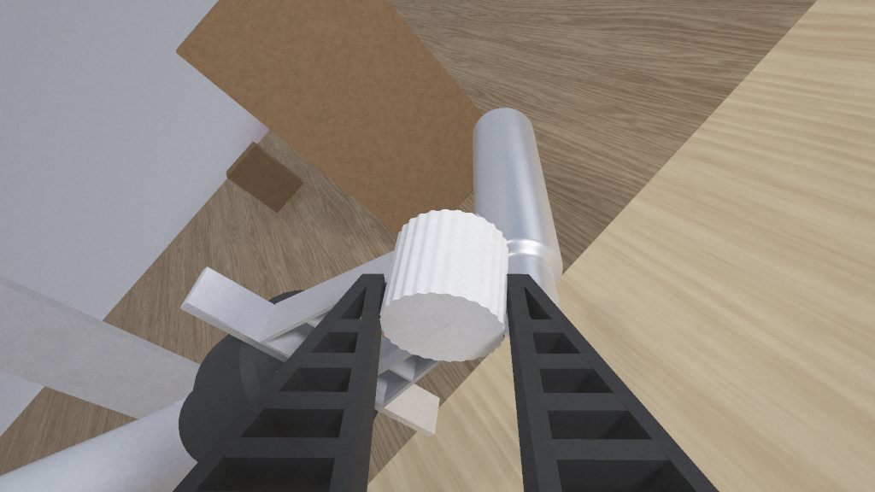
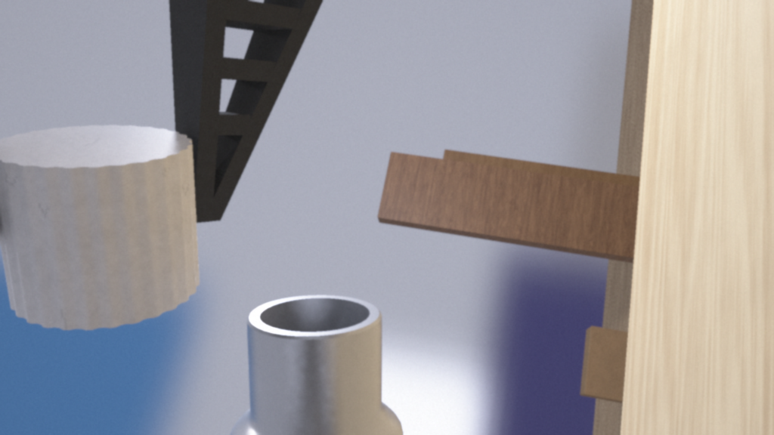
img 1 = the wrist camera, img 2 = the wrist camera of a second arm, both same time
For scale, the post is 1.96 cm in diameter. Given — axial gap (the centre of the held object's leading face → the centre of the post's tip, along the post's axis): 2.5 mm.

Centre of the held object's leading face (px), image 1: (452, 249)
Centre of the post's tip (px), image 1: (524, 317)
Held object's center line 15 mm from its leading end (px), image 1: (445, 300)
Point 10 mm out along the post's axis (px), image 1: (527, 346)
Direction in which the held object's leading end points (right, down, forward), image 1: [0.12, -0.75, 0.65]
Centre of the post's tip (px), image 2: (315, 313)
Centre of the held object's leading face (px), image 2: (109, 287)
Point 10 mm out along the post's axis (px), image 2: (313, 246)
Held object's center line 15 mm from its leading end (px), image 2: (99, 194)
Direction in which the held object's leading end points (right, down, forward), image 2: [-0.05, 0.94, 0.33]
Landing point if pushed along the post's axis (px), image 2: (110, 302)
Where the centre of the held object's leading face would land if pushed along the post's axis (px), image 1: (452, 242)
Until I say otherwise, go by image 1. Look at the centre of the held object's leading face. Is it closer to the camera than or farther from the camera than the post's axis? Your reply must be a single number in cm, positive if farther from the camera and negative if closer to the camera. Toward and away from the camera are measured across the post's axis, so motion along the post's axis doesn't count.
-2.77
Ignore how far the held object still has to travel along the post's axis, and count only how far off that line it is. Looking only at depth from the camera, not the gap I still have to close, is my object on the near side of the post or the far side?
It's on the near side.
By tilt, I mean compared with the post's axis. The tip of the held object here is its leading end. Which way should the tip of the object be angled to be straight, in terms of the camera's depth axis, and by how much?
Away from the camera, 9°
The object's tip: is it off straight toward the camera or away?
Toward, by 9°.
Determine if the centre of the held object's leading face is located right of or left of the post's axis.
Left
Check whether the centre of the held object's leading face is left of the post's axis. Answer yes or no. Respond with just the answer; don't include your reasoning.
Yes
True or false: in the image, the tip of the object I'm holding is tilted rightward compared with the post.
True
